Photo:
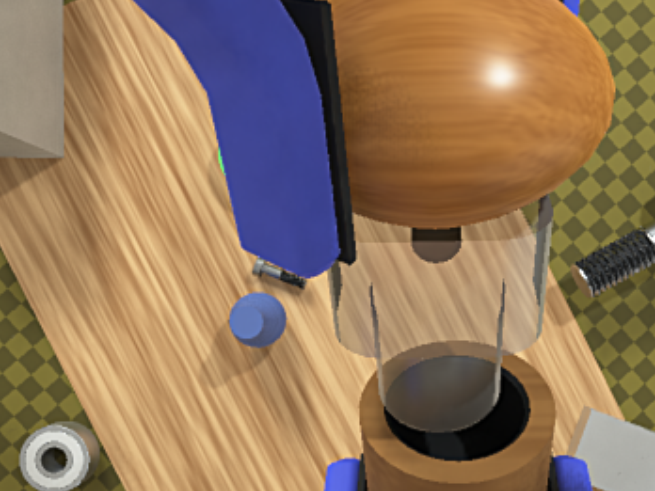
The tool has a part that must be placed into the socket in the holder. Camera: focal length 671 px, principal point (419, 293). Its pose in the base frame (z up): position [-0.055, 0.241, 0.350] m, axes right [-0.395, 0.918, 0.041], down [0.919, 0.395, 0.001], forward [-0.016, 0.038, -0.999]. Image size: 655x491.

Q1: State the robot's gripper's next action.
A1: Shift the part 2.8 mm right. Then slide it straight in.
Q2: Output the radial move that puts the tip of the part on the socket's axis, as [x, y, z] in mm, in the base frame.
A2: [-0.7, 2.7, 0.9]
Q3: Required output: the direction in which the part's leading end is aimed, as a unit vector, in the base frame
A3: [0.72, 0.37, -0.59]
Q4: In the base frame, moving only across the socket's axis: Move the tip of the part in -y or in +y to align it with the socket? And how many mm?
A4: +y, 2.7 mm
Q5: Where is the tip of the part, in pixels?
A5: (439, 389)
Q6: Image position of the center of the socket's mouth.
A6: (456, 403)
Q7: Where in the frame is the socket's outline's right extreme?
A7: (524, 403)
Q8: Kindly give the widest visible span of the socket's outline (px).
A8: 136 px
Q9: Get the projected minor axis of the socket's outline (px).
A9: 98 px
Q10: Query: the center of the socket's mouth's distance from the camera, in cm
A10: 11.0 cm
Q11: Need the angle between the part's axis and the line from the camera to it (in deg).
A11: 46°
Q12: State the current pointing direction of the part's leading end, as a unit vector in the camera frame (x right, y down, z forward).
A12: [0.03, 0.81, 0.59]
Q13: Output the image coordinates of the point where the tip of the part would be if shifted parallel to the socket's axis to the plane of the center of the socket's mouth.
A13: (439, 400)
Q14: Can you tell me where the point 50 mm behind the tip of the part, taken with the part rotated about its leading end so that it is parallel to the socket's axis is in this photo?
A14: (433, 78)
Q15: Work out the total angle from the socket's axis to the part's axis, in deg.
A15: 0°
